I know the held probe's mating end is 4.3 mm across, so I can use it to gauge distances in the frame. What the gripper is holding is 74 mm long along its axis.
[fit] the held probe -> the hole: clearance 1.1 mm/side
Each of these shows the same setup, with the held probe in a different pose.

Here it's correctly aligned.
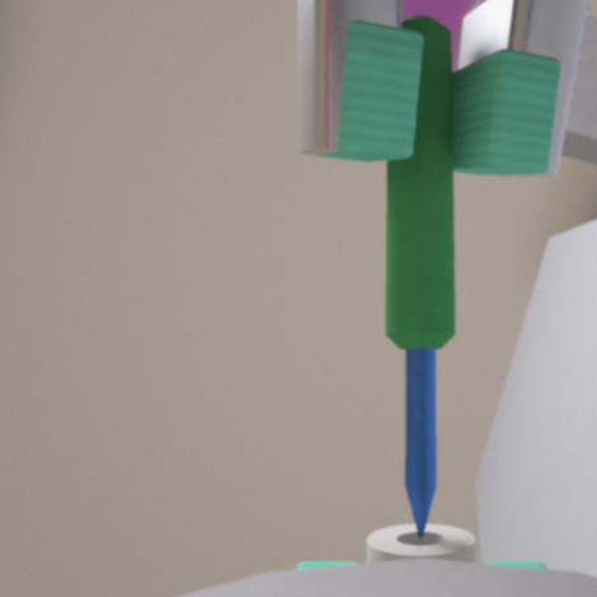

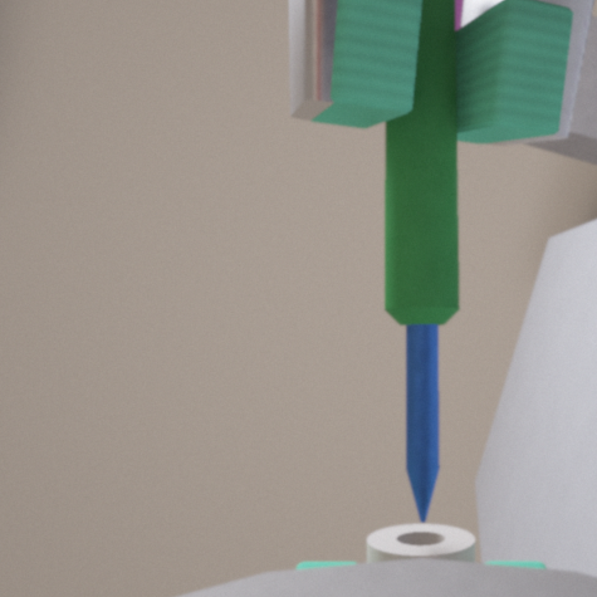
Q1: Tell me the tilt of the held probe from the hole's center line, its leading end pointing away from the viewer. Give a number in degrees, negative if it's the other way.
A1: +2
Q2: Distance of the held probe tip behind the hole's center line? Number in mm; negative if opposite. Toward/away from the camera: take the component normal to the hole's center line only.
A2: -4
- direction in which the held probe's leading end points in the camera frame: [0.01, 0.99, -0.14]

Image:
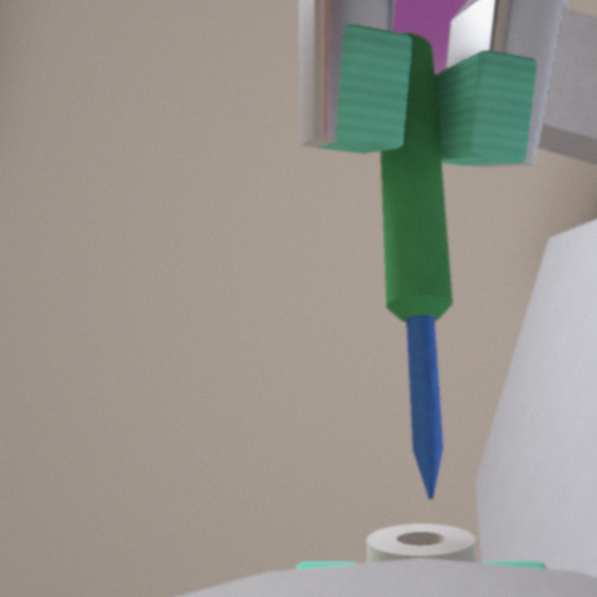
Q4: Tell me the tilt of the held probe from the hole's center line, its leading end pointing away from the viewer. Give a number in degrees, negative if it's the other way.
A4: -9
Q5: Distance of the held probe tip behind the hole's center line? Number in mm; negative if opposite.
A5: -1
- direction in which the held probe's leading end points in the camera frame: [0.06, 0.94, -0.34]

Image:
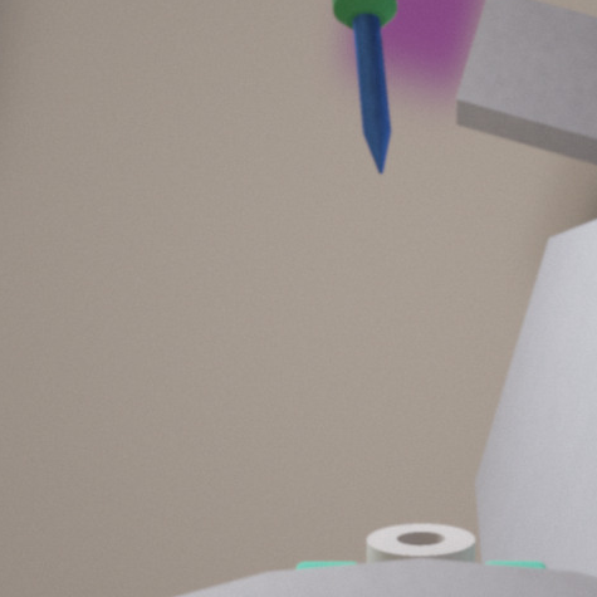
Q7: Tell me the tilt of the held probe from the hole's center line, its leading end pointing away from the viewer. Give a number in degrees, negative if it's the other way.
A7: -1
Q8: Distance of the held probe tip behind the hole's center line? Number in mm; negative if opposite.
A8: -1
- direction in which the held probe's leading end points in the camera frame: [0.11, 0.98, -0.19]

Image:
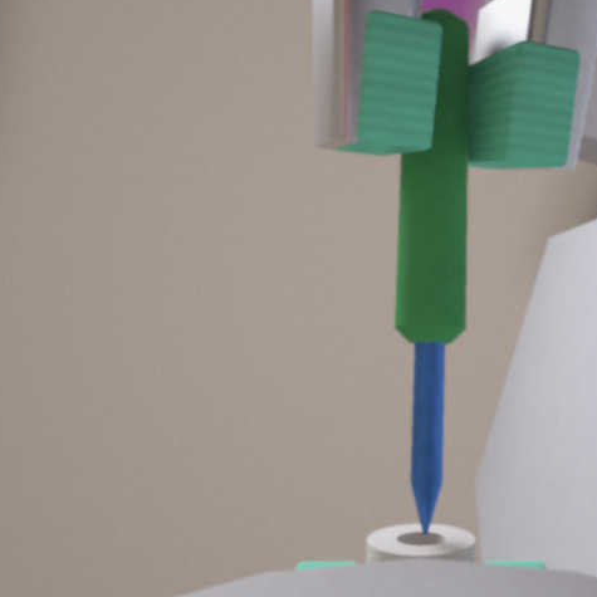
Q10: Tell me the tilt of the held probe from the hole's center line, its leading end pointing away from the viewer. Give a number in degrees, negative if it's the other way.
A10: -1
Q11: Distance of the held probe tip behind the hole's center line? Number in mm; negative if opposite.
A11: -2
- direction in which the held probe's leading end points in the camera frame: [-0.03, 0.98, -0.20]

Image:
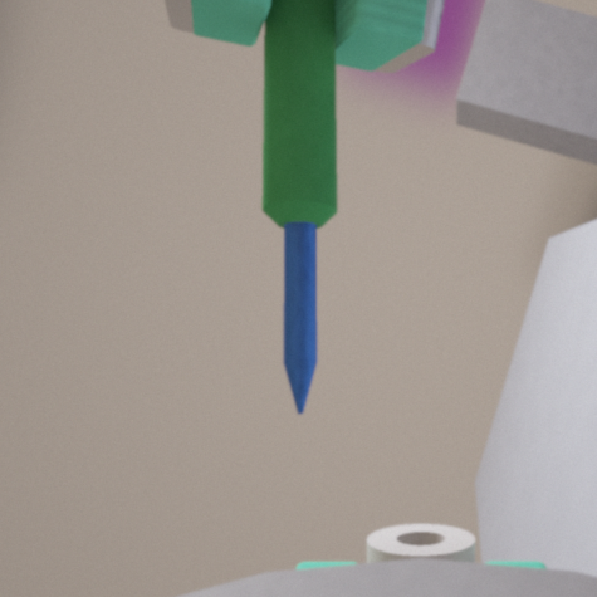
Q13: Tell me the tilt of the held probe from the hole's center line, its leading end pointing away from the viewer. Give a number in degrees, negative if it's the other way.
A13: 0
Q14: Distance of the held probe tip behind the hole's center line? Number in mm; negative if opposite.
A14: -4
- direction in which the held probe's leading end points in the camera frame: [0.04, 0.98, -0.17]

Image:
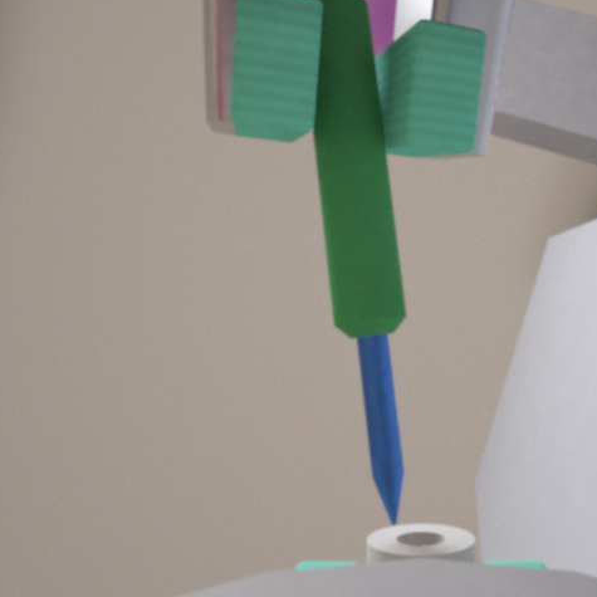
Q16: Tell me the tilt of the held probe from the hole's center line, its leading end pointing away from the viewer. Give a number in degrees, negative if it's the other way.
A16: +3
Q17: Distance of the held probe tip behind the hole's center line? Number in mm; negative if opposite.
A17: -1
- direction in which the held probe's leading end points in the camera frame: [0.13, 0.98, -0.13]

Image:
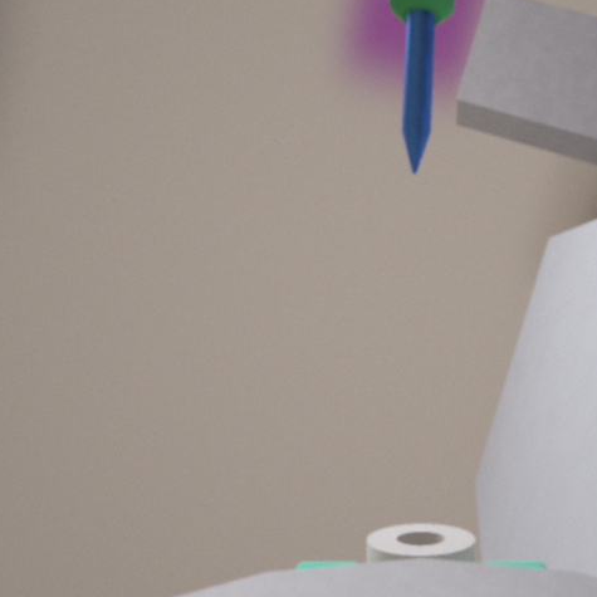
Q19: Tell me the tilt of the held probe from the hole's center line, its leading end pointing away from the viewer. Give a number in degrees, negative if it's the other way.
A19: +1
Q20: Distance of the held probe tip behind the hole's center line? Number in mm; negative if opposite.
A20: -2
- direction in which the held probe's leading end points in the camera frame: [-0.04, 0.98, -0.17]
